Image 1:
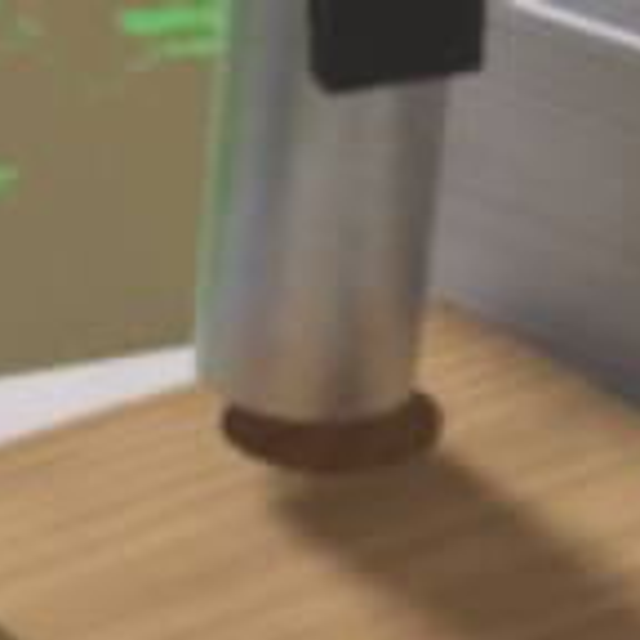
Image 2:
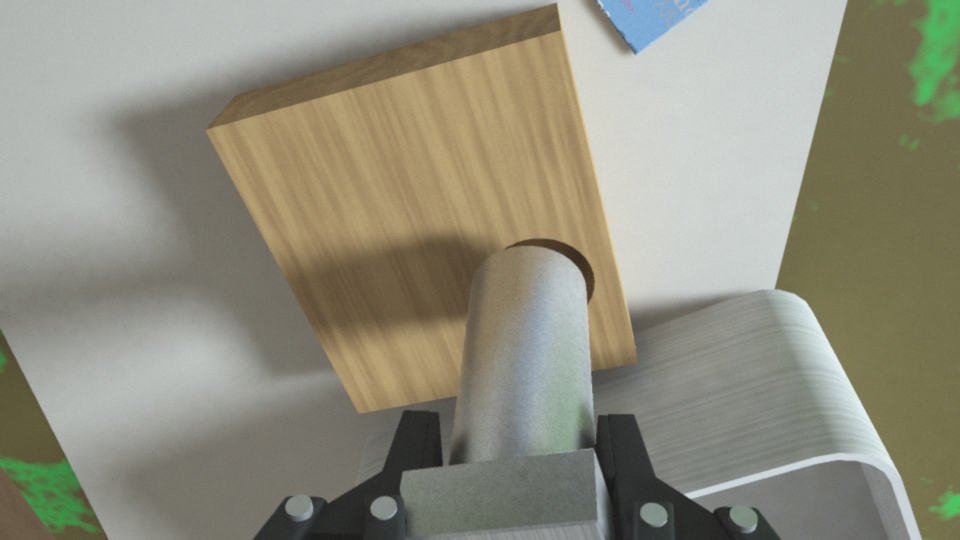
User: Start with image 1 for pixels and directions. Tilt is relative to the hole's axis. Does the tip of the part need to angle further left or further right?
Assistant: Further right
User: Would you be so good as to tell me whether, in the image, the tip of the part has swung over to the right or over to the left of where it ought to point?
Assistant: It has swung 5° over to the left.
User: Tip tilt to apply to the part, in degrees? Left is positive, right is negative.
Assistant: -5°
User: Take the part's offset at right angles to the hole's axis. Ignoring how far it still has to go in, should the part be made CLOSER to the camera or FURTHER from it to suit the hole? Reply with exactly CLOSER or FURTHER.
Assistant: FURTHER
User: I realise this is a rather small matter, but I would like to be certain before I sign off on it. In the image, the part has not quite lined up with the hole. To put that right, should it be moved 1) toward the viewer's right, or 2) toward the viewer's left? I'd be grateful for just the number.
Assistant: 1
